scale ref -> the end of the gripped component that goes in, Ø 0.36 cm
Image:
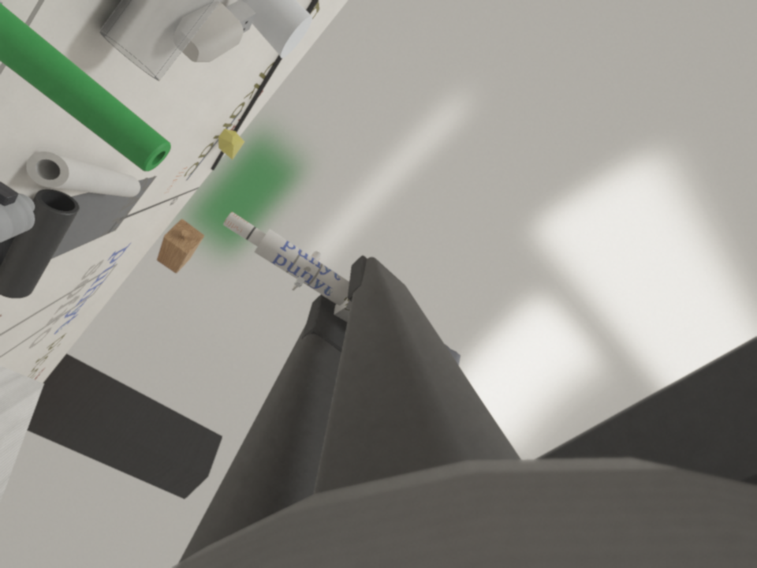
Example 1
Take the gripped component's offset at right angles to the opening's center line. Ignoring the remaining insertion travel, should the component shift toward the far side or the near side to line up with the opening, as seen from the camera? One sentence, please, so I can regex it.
It should shift toward the far side.

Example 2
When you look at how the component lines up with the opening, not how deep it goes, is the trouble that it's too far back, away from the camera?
No

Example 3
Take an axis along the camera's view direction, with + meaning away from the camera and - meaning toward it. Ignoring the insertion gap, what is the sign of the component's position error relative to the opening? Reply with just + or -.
-

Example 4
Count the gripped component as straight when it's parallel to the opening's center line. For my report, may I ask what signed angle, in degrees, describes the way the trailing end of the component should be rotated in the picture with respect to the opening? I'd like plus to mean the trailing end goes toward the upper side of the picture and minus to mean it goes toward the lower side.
-6°

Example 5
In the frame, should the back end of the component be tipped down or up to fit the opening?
down

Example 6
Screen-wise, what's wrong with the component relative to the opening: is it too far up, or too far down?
It's too far down on the screen.

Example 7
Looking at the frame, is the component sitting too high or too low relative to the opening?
Too low

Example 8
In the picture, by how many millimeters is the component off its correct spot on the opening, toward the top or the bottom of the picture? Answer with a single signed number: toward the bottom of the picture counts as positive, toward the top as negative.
+1 mm

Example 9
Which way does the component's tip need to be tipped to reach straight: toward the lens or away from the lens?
Toward the lens, by 3°.
